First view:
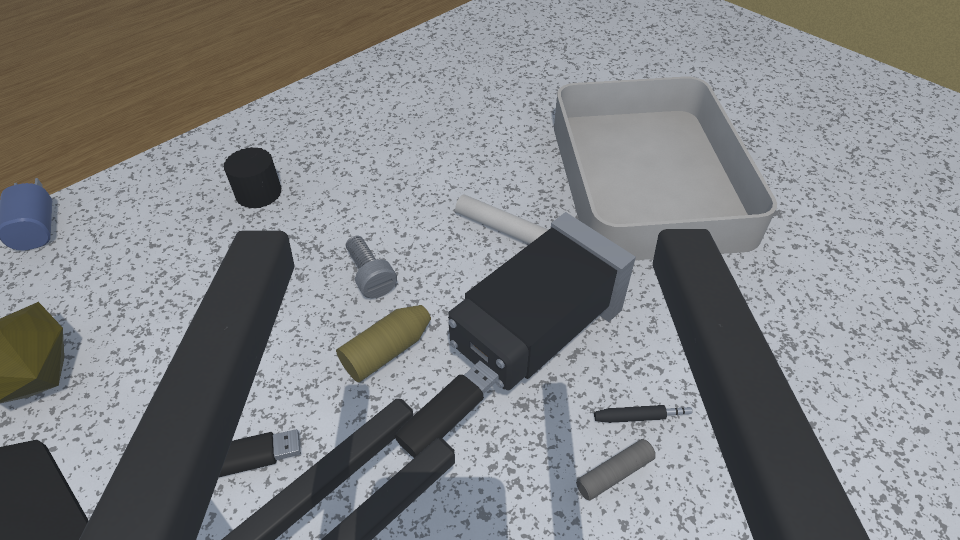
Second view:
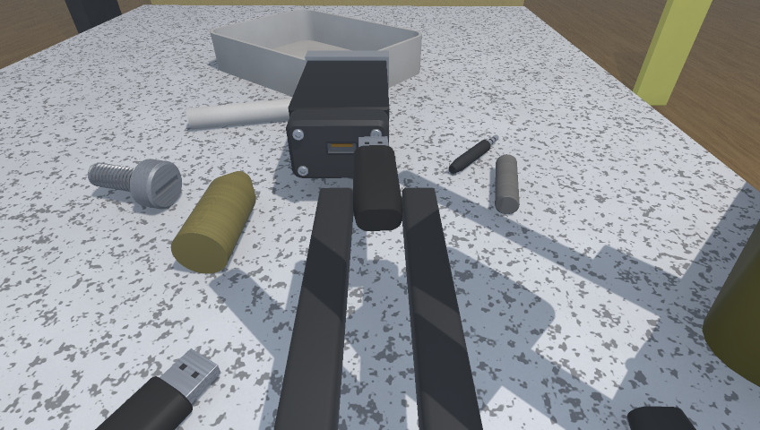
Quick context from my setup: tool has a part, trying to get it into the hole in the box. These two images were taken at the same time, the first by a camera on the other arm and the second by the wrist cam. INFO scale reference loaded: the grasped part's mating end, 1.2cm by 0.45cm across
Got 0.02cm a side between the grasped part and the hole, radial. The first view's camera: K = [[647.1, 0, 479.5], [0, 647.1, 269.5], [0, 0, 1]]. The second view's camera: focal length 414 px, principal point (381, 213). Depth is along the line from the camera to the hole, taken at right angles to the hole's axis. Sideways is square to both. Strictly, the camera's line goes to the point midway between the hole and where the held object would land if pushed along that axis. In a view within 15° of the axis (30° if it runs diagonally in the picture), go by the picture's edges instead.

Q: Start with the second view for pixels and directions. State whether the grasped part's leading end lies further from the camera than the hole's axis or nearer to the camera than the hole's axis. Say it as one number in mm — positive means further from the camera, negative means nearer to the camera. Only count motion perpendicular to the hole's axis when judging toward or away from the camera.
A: -8.3
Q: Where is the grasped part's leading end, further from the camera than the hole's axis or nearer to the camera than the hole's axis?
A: nearer
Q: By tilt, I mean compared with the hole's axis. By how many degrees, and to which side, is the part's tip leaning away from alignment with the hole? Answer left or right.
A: 2 degrees, left
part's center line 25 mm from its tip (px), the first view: (451, 404)
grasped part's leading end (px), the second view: (373, 141)
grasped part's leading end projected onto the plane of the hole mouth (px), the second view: (373, 133)
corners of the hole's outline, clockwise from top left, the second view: (327, 143), (355, 143), (356, 153), (328, 153)
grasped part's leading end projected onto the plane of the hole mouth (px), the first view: (499, 361)
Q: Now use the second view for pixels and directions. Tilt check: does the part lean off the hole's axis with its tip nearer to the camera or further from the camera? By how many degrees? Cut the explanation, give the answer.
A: 0 deg
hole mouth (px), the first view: (479, 352)
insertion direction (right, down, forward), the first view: [0.71, -0.53, 0.46]
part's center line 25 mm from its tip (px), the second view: (375, 172)
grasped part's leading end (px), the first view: (489, 370)
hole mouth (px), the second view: (341, 148)
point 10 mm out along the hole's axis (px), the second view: (340, 159)
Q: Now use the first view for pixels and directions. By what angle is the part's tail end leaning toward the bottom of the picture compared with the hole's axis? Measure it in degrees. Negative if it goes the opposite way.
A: 2
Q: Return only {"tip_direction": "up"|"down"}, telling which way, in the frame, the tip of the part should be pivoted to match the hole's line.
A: {"tip_direction": "down"}
